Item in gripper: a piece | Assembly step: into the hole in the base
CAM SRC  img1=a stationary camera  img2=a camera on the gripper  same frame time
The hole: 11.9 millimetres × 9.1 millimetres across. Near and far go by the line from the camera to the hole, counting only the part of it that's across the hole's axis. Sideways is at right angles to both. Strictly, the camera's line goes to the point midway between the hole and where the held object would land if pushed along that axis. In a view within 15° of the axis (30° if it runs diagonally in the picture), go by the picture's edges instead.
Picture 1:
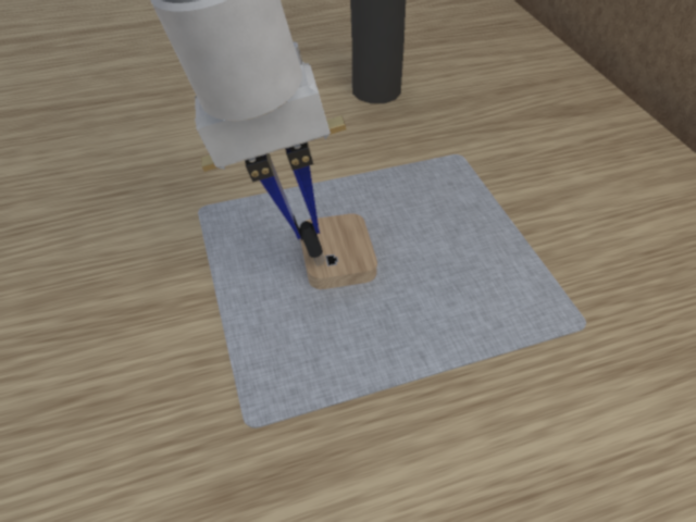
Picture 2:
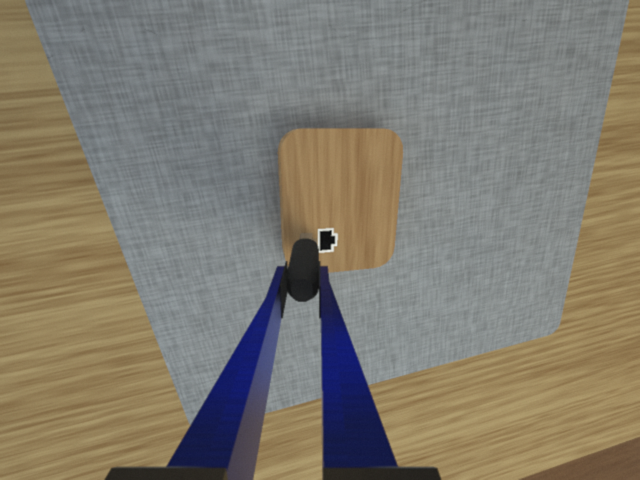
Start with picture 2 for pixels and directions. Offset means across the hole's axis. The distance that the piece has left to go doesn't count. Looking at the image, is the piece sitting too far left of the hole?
Yes
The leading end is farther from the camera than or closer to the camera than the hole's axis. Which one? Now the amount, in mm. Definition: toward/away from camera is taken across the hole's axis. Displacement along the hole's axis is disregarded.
5.2 mm closer
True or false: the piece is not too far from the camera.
True
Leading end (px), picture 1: (319, 261)
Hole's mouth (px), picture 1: (331, 260)
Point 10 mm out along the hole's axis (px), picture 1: (330, 252)
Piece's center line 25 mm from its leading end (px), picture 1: (312, 244)
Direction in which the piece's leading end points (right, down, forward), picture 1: [0.19, 0.62, 0.76]
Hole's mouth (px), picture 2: (325, 240)
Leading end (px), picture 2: (306, 242)
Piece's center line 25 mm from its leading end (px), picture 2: (304, 262)
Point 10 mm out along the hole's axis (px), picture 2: (330, 247)
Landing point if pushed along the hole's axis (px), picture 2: (306, 241)
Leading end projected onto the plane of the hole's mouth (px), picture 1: (319, 261)
